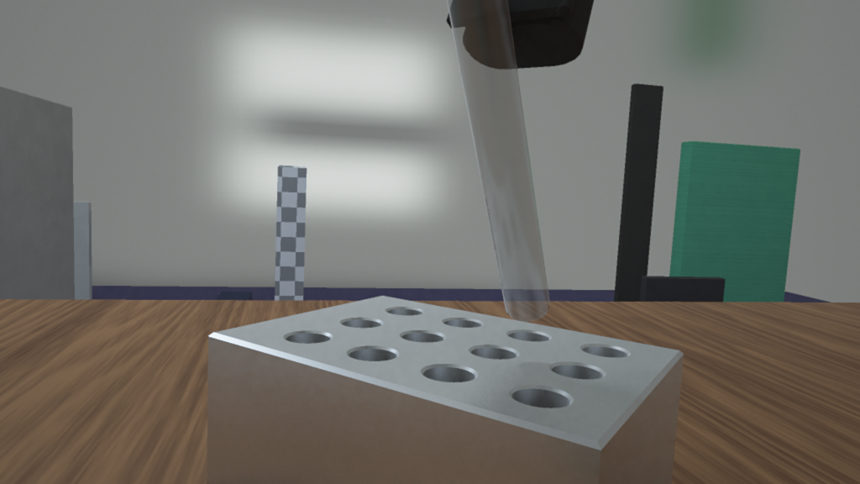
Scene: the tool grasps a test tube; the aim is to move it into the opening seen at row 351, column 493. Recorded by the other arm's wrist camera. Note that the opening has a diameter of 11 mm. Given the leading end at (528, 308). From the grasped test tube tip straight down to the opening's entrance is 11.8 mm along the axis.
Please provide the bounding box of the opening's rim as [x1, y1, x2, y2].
[471, 345, 517, 358]
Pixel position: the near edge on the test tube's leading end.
(529, 321)
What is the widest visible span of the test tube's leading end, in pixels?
40
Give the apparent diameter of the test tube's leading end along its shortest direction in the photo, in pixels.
25
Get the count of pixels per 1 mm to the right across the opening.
4.2
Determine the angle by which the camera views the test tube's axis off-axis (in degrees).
51
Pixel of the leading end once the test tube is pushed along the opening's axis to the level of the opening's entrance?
(524, 358)
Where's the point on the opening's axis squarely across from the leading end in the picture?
(496, 303)
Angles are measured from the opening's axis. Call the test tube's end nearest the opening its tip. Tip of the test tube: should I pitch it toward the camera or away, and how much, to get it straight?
Toward, 28°
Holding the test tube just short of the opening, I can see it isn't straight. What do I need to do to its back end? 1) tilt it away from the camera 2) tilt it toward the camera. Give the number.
1
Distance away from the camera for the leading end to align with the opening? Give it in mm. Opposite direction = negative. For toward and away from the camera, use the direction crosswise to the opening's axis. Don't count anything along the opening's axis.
3.5
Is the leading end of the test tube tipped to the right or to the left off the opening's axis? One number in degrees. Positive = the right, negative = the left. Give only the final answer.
11
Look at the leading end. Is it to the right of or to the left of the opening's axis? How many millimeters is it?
7.3 mm right
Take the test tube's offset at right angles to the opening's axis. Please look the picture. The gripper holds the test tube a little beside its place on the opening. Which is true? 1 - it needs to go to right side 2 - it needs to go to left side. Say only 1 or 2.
2
